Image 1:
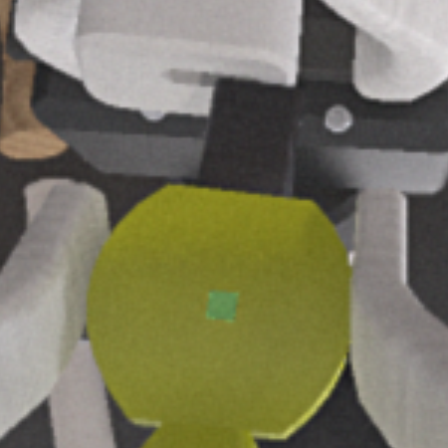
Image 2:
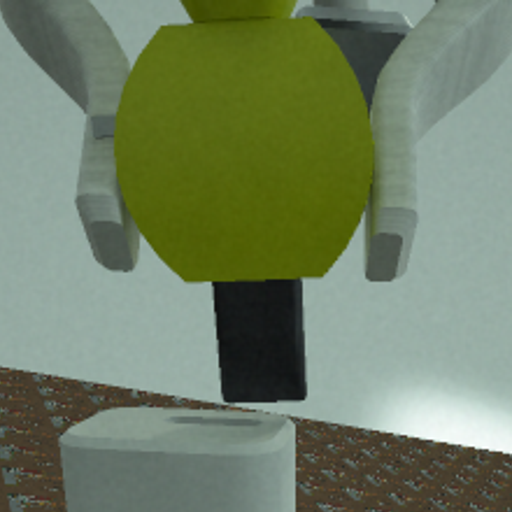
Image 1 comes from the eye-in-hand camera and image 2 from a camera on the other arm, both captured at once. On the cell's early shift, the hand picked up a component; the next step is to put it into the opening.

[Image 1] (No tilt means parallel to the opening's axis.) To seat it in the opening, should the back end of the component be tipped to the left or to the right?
right

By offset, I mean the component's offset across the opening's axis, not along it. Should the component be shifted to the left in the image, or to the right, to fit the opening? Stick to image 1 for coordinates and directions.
It should be shifted to the left.

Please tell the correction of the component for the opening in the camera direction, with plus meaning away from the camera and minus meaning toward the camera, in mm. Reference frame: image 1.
+4.1 mm

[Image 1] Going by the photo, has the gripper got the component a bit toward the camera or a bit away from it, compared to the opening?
A bit toward the camera, 4.1 mm.

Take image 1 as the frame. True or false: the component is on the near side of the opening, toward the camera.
True
